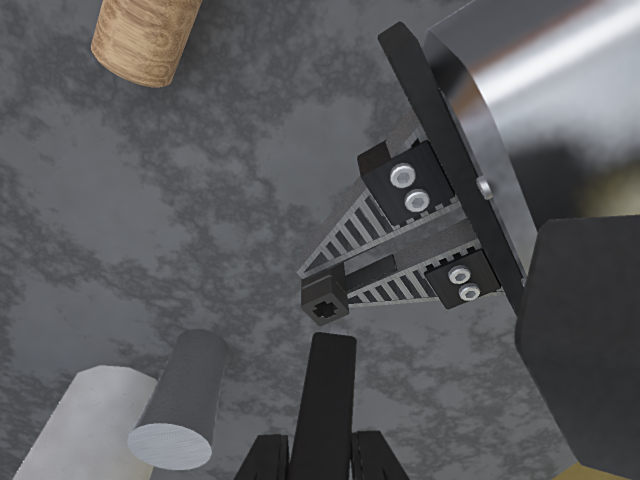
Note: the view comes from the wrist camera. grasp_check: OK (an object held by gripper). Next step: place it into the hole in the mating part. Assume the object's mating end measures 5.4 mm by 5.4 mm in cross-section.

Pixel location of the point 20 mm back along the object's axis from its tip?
(327, 399)
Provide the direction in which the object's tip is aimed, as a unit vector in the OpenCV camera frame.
[0.11, -0.53, 0.84]
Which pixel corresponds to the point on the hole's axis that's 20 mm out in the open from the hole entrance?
(328, 374)
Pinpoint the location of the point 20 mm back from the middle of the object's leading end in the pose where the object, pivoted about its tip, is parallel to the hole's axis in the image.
(340, 406)
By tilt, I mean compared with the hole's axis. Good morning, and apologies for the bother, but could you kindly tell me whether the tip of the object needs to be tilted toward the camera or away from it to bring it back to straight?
Toward
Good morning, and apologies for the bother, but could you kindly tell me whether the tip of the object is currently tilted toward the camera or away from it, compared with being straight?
Away
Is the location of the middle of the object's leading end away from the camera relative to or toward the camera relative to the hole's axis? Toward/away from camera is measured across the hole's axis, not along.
toward
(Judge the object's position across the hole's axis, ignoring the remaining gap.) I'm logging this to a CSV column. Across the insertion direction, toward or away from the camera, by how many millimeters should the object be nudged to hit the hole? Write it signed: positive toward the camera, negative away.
-2.2
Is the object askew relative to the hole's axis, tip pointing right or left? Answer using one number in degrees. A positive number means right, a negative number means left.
8
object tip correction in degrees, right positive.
-8
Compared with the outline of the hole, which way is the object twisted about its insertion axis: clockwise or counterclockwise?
It's twisted clockwise.
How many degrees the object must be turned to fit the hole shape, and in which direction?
35° counterclockwise
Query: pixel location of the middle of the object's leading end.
(335, 331)
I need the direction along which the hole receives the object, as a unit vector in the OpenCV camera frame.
[-0.03, -0.62, 0.79]
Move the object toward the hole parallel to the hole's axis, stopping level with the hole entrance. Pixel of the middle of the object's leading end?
(333, 304)
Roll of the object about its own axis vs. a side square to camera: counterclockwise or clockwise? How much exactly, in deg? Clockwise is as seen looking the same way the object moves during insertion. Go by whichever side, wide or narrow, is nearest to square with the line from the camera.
0°
